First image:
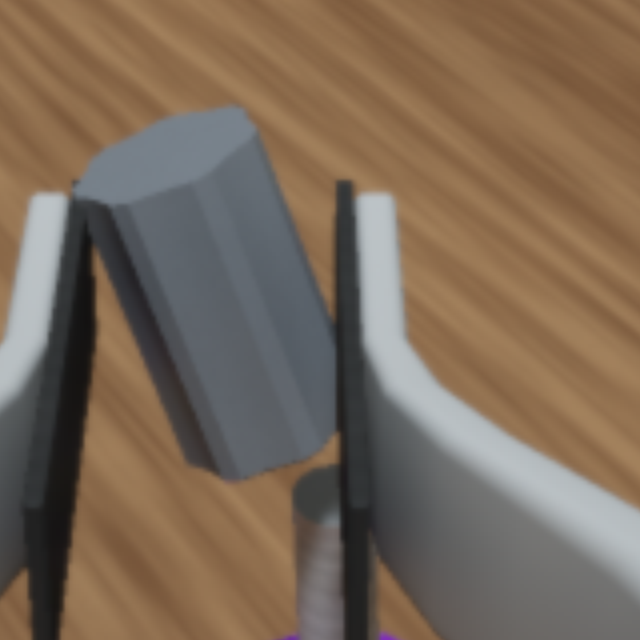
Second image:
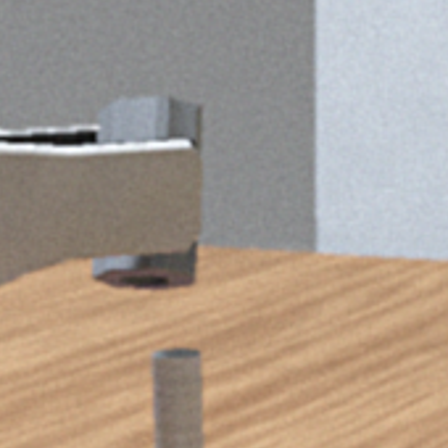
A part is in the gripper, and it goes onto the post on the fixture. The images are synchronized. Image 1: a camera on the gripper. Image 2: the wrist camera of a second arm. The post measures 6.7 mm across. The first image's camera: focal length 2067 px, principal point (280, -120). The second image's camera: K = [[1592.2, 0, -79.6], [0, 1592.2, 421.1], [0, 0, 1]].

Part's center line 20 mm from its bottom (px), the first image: (180, 193)
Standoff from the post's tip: 9.5 mm
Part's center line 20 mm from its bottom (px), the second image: (150, 136)
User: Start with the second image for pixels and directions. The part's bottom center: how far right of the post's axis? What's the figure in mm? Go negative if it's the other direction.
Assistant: -3.8
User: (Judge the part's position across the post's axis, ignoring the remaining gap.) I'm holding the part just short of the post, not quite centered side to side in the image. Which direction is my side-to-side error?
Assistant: Leftward.
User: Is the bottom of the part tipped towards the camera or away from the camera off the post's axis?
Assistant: Towards
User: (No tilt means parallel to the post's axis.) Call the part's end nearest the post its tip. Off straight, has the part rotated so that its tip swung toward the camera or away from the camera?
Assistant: Toward the camera
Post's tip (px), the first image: (334, 494)
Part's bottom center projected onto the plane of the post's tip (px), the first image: (278, 518)
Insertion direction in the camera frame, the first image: [0.04, 0.89, 0.46]
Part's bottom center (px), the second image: (145, 280)
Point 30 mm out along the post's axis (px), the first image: (324, 180)
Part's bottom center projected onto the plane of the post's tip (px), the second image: (147, 349)
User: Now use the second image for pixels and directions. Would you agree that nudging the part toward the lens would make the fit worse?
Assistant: No
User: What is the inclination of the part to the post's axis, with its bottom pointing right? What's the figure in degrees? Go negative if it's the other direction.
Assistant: -4
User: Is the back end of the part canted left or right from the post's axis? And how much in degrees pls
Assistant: Right, 4°
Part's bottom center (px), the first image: (274, 424)
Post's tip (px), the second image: (176, 353)
